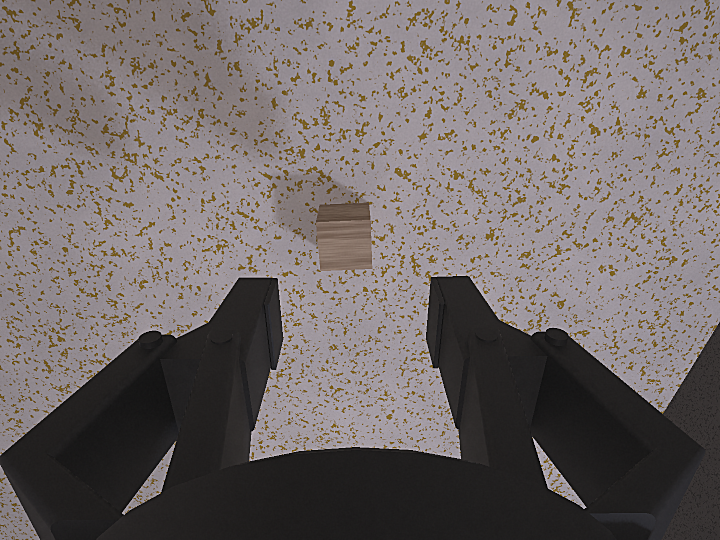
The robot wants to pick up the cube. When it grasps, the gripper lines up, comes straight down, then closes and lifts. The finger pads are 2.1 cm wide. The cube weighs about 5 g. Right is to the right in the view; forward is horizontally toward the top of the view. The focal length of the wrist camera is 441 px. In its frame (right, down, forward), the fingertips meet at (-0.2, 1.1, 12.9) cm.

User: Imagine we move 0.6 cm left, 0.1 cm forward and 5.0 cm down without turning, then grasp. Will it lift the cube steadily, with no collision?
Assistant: Yes.

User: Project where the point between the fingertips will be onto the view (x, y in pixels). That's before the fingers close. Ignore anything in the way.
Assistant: (338, 238)

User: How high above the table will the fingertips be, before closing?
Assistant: 1.3 cm

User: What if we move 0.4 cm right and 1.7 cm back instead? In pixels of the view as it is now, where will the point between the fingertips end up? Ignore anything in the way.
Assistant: (367, 355)

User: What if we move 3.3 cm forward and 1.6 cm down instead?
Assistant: (353, 182)

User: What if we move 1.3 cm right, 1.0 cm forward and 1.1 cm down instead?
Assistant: (395, 260)

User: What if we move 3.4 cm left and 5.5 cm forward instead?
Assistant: (207, 112)

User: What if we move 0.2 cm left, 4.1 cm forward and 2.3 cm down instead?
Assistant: (348, 150)

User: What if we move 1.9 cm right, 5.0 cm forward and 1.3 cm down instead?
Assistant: (423, 123)

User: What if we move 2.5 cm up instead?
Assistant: (354, 364)

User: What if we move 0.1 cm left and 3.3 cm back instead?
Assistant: (352, 394)
